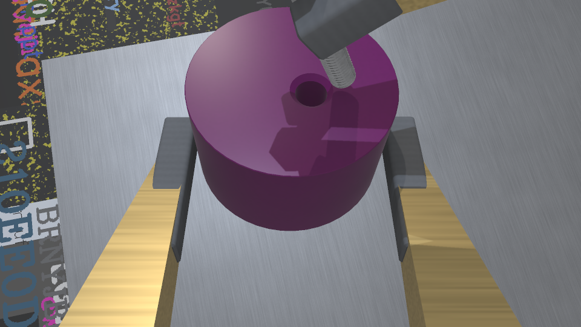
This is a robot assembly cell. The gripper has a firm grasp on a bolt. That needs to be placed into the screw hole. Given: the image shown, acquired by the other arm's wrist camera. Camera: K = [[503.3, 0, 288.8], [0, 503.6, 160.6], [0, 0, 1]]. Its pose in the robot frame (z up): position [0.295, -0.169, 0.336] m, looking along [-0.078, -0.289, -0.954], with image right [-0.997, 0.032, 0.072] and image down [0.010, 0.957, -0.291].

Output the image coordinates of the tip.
[343, 77]
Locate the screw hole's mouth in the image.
[311, 90]
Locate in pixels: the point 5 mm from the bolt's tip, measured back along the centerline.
[337, 65]
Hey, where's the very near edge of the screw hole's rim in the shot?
[309, 102]
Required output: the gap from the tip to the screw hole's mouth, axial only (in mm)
4 mm
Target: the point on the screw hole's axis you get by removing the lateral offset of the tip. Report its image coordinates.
[312, 80]
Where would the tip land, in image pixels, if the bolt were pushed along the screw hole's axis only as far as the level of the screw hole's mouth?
[341, 87]
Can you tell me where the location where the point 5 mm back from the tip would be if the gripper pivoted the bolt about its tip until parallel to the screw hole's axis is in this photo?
[346, 62]
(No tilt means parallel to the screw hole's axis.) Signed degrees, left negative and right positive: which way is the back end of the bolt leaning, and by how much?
-19°
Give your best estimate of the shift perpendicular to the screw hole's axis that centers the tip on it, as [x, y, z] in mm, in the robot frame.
[6.9, 0.7, -0.1]
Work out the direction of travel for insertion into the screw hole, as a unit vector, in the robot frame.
[-0.03, 0.23, -0.97]
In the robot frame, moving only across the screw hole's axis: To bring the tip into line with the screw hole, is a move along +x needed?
Yes
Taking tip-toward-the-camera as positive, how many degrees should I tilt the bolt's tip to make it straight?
10 degrees
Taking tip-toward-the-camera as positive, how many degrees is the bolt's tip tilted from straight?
-10 degrees
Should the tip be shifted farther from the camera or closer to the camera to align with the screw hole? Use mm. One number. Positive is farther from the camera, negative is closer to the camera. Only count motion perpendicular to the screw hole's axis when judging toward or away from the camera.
-2
